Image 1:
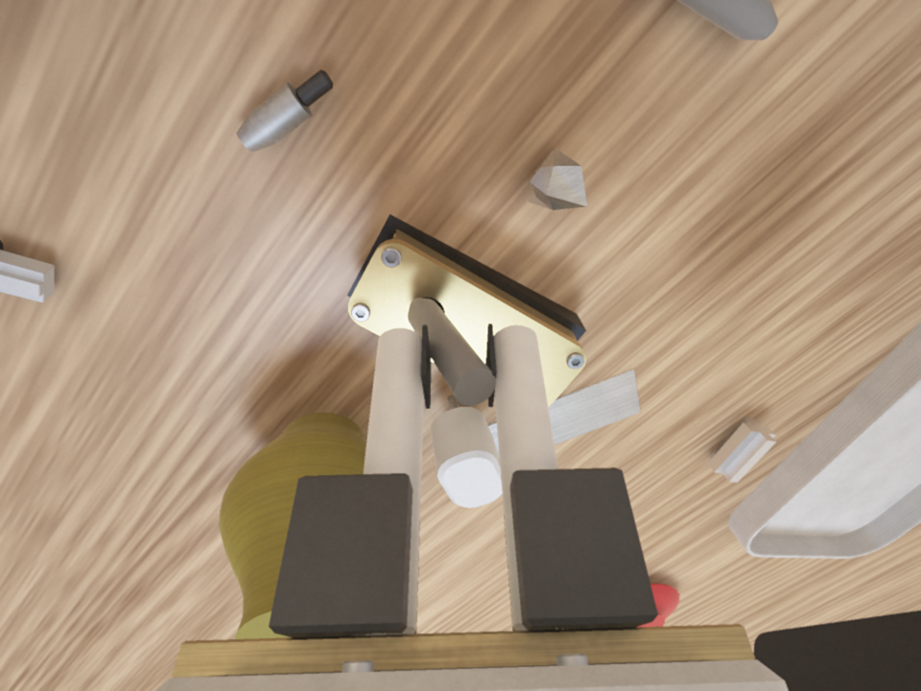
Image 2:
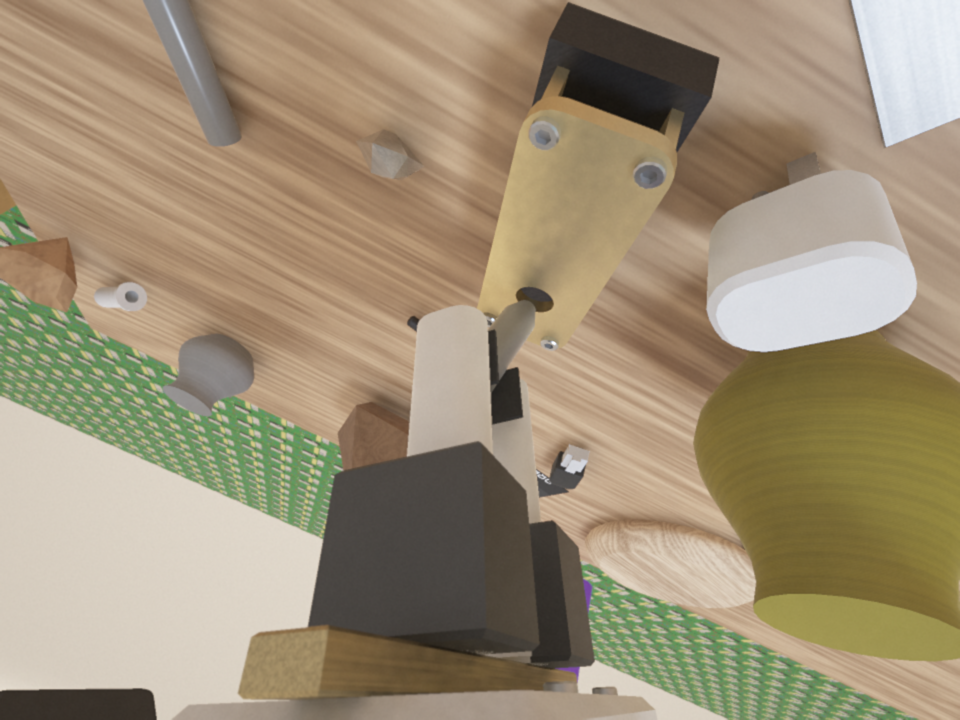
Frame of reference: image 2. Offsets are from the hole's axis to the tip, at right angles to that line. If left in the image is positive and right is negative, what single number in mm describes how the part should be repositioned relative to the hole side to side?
-1.5 mm

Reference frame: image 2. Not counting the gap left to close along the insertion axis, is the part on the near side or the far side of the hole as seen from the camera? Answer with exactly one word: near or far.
far

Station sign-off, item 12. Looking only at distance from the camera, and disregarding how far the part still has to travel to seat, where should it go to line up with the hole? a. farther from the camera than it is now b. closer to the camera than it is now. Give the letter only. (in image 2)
b

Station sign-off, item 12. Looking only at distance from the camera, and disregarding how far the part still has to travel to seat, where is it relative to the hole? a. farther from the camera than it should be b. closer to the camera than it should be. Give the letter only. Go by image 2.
a

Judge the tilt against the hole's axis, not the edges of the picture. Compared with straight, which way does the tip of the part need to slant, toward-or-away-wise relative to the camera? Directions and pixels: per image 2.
Toward the camera

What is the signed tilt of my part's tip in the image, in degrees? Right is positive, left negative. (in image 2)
10°

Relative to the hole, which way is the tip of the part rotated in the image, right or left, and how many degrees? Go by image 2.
Right, 10 degrees
